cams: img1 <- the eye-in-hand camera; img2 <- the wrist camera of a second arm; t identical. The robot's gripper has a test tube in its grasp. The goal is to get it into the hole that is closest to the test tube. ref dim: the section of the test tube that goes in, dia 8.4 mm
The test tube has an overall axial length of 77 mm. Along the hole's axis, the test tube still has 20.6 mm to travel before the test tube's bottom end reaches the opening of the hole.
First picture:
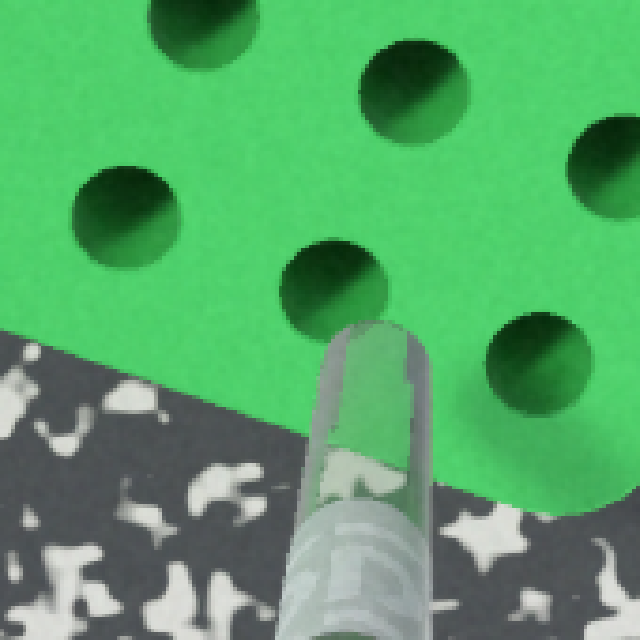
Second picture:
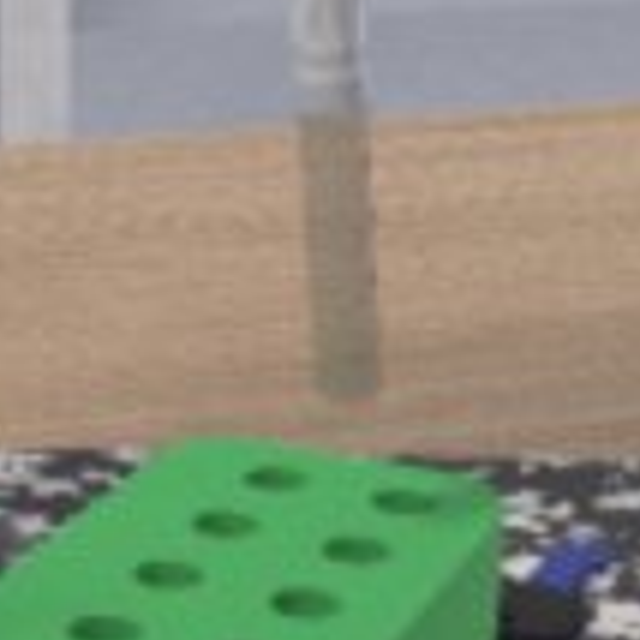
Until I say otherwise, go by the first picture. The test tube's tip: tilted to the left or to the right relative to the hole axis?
right
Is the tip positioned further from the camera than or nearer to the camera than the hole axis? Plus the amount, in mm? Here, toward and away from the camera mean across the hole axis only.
nearer, 1.8 mm
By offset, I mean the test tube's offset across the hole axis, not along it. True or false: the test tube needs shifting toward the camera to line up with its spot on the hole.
False
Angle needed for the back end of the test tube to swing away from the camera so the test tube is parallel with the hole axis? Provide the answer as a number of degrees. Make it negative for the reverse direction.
7
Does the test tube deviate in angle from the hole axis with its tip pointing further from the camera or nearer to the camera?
further
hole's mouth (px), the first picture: [333, 292]
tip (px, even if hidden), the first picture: [376, 371]
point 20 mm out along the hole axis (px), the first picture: [344, 393]
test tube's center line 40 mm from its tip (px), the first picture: [358, 582]
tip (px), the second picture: [348, 391]
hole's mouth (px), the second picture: [356, 548]
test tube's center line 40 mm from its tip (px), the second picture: [330, 86]
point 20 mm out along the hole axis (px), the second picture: [365, 403]
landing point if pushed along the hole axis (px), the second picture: [340, 541]
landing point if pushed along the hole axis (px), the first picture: [362, 268]
